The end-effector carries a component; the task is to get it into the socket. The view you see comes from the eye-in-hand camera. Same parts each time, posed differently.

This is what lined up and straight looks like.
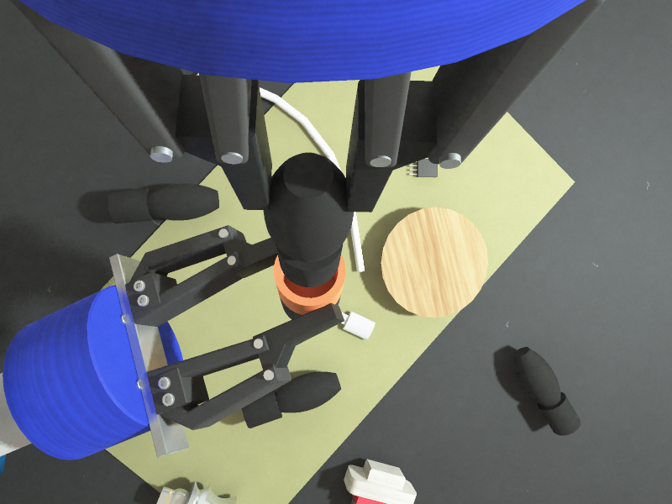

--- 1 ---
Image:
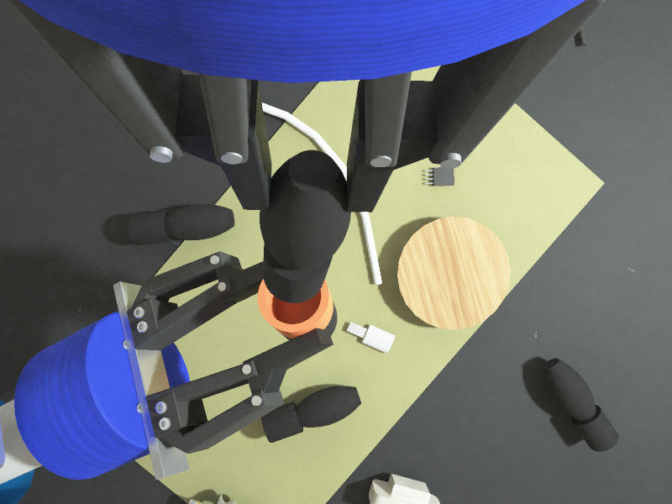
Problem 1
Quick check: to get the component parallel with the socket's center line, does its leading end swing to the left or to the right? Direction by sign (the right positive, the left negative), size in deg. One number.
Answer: +12.0
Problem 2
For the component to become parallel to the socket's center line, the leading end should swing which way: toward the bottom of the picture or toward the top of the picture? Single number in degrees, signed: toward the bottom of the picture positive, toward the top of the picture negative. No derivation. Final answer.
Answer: -5.9
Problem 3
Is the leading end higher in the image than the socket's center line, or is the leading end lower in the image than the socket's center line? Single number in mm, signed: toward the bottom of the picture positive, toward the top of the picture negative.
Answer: -4
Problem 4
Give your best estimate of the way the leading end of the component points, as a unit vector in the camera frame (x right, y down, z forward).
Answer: [-0.12, 0.39, 0.91]

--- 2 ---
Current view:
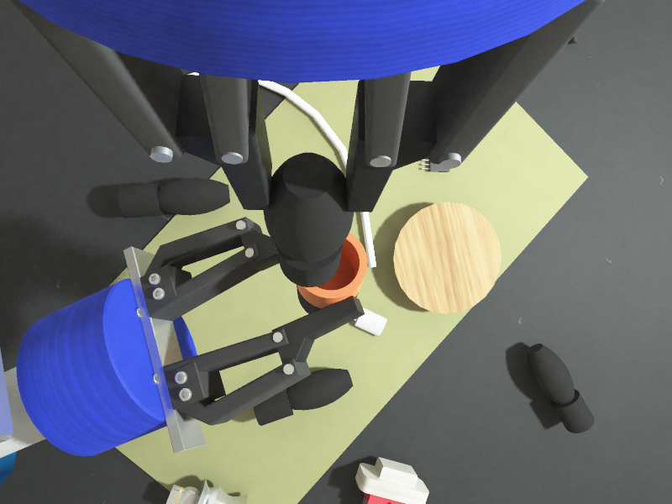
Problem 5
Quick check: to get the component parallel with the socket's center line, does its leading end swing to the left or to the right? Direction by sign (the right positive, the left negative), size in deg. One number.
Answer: 0.0
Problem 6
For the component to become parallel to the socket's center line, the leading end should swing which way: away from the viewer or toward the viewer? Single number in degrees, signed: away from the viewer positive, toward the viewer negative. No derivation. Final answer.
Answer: 0.0
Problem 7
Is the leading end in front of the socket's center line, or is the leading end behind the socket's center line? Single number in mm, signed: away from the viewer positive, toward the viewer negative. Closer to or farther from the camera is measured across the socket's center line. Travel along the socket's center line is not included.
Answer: -3
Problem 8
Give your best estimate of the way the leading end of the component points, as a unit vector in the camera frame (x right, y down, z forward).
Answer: [-0.02, 0.29, 0.96]

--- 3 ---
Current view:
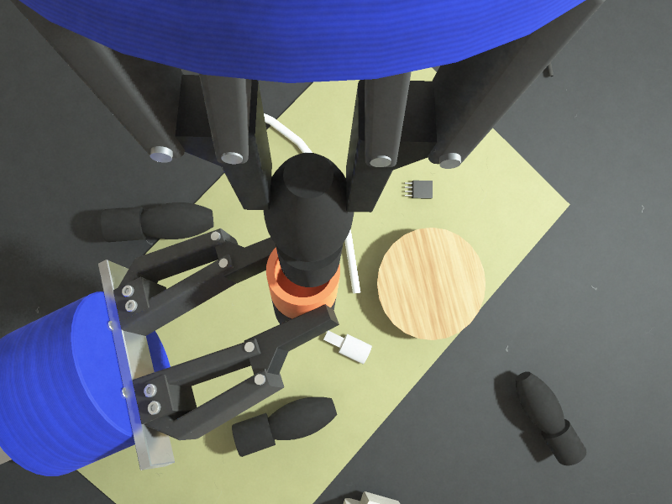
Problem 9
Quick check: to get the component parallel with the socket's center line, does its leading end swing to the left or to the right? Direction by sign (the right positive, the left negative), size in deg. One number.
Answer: -0.4
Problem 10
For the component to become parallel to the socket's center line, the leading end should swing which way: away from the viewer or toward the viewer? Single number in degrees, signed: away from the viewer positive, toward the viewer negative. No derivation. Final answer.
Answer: -5.1
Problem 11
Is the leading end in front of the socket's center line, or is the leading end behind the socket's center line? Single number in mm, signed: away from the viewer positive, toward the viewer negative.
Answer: 0
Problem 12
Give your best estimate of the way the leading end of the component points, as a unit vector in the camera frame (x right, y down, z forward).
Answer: [-0.02, 0.29, 0.96]

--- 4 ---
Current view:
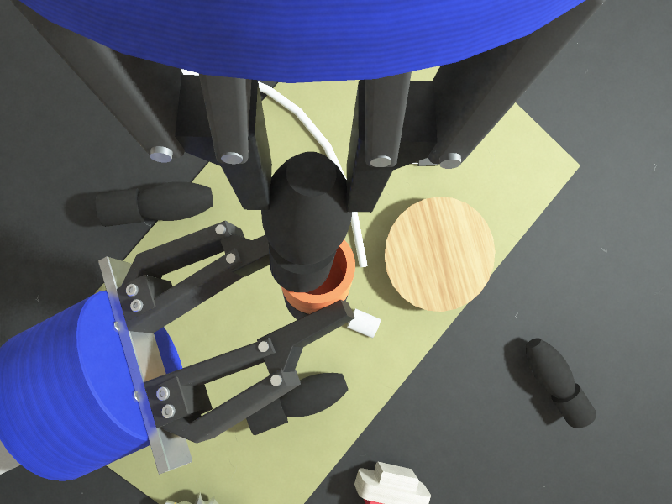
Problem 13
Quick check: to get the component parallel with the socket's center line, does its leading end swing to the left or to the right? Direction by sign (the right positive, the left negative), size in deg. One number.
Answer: +3.4
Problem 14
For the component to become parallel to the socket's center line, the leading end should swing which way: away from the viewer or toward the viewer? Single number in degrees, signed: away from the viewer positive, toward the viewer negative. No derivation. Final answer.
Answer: +1.9
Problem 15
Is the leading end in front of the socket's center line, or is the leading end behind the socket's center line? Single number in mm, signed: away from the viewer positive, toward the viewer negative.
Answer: 0
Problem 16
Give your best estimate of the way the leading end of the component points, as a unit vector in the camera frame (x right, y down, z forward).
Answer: [-0.08, 0.33, 0.94]
